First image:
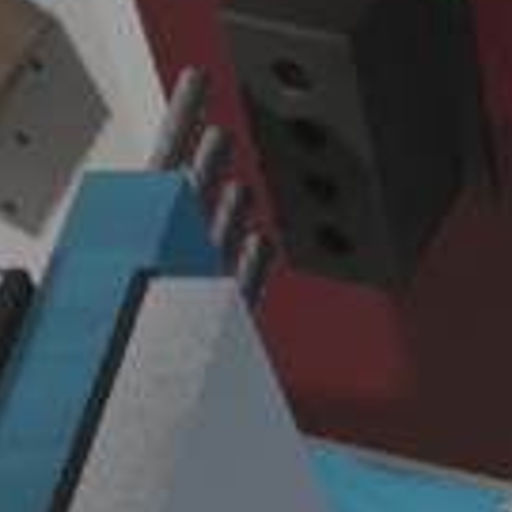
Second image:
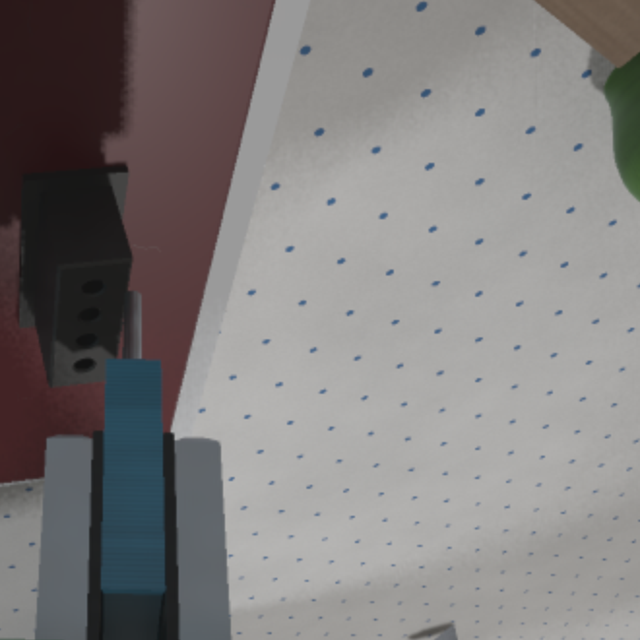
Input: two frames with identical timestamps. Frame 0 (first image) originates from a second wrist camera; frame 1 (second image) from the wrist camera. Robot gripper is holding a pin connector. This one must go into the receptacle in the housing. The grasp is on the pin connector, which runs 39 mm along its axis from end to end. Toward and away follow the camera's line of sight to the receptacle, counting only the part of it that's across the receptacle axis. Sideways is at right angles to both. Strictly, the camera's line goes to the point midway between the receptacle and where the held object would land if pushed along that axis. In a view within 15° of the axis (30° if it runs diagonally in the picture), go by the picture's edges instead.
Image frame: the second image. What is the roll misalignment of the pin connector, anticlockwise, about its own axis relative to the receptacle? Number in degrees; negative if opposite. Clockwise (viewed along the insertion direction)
4
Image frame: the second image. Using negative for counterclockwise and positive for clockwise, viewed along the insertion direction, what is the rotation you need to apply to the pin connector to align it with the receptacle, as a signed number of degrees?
+4°
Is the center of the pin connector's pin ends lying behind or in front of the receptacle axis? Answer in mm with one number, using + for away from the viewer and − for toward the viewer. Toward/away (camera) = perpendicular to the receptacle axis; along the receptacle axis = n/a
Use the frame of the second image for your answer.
1
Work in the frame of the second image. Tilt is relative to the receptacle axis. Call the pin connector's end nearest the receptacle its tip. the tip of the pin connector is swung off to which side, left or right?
right
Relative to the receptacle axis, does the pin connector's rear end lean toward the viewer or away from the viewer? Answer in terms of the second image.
Toward
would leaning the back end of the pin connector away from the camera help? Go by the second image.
yes
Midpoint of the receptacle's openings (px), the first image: (312, 164)
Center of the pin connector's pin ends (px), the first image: (230, 164)
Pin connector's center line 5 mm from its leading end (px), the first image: (213, 217)
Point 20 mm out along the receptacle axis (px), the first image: (174, 380)
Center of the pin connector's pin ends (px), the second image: (131, 335)
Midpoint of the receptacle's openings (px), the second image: (88, 329)
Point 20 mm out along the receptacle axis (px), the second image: (123, 465)
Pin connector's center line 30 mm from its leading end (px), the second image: (130, 555)
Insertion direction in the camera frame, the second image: [-0.19, -0.79, 0.58]
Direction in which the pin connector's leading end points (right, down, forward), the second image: [0.03, -0.80, 0.60]
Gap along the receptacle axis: 2 mm
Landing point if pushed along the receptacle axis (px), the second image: (128, 324)
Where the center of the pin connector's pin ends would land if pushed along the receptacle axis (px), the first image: (242, 148)
